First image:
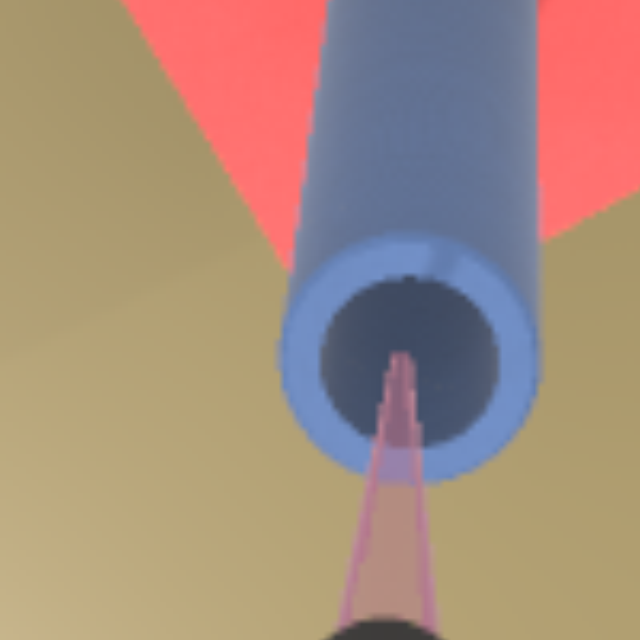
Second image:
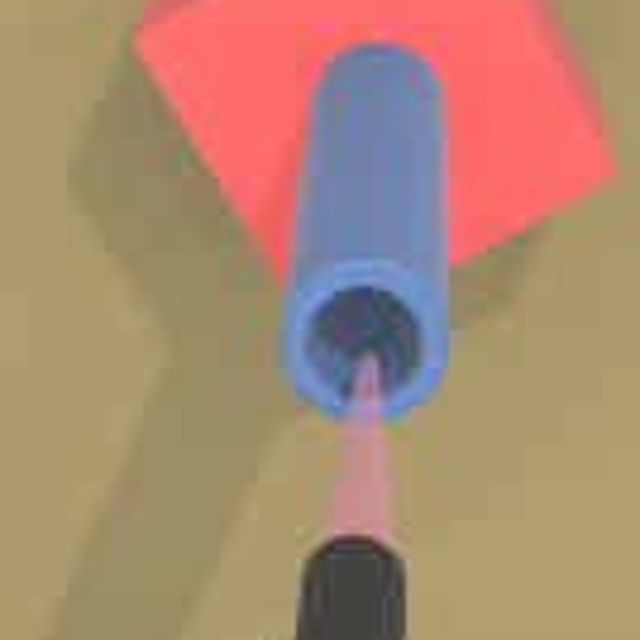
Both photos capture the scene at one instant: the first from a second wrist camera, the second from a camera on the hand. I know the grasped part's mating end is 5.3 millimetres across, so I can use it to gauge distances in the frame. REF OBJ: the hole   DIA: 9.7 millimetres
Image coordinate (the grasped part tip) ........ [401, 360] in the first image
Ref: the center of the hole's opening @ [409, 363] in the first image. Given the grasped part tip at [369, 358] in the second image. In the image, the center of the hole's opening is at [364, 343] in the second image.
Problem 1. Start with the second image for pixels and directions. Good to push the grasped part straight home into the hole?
Yes. It's lined up and straight, so guide it straight in.
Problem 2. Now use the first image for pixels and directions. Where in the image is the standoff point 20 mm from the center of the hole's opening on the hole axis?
[400, 505]
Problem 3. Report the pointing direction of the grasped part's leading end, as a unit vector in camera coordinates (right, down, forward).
[-0.01, -0.52, 0.85]
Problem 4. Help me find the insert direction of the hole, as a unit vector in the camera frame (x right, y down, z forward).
[0.00, -0.53, 0.85]
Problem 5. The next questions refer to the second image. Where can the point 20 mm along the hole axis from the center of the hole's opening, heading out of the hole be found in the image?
[359, 435]
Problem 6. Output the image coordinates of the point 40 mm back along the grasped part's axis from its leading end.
[355, 565]
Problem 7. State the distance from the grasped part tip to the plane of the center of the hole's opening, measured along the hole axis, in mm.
1.5 mm
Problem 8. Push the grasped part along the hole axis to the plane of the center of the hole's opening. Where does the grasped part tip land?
[369, 352]
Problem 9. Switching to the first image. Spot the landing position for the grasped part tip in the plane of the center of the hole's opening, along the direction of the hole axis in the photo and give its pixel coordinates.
[401, 350]
